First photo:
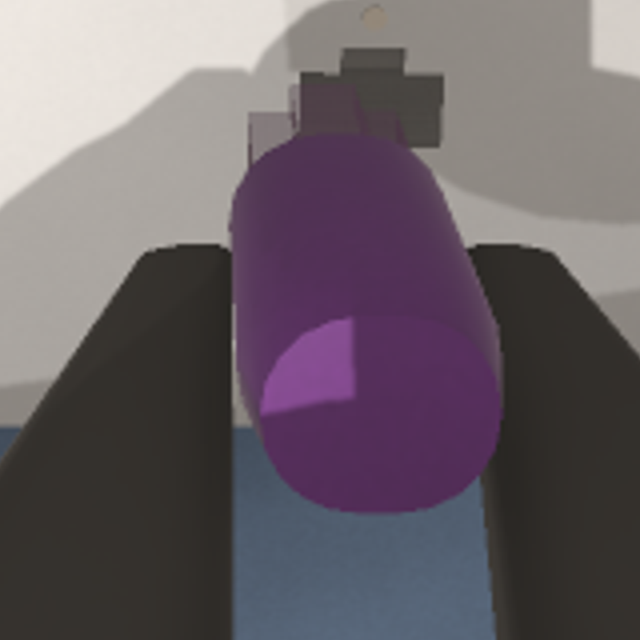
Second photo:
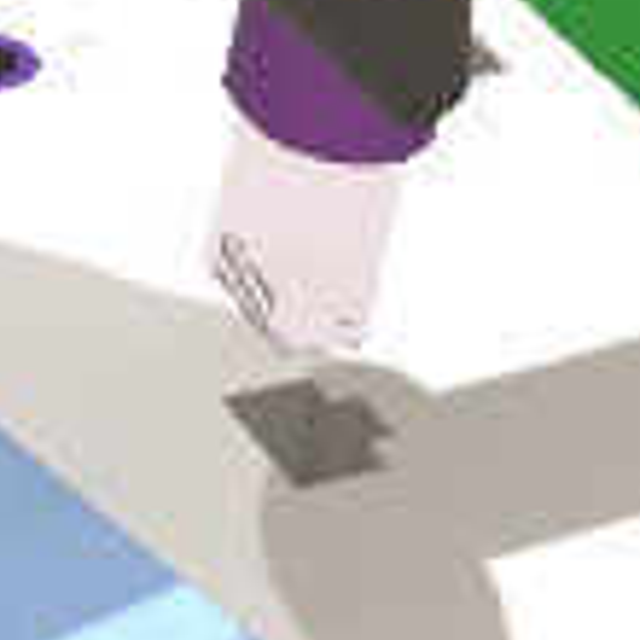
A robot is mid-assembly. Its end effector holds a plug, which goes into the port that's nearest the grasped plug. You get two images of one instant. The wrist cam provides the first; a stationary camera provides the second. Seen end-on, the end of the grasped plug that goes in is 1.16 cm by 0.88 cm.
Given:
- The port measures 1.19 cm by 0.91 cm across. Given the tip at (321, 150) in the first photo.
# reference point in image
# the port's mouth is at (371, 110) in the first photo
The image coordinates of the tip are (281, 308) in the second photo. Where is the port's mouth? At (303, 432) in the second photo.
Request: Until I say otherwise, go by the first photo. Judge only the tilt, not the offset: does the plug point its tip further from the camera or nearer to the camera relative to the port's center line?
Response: further
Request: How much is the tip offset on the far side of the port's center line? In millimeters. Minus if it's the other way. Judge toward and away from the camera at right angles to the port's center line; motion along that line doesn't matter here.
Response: -1
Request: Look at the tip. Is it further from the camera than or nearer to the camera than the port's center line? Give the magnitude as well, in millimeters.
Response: 1 mm nearer
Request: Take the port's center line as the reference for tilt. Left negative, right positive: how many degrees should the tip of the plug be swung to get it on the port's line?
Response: 2°
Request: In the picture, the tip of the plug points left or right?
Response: left
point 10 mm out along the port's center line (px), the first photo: (382, 170)
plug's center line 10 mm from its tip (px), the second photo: (311, 179)
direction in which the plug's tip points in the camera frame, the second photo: [-0.17, 0.88, 0.44]
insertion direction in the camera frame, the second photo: [-0.02, 0.87, 0.49]
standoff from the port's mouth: 7 mm
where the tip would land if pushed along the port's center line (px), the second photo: (275, 397)
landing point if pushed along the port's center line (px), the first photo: (316, 108)
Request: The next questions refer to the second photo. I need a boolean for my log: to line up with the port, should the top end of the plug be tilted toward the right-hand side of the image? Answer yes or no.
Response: no
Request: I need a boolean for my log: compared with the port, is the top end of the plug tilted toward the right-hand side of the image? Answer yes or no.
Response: yes
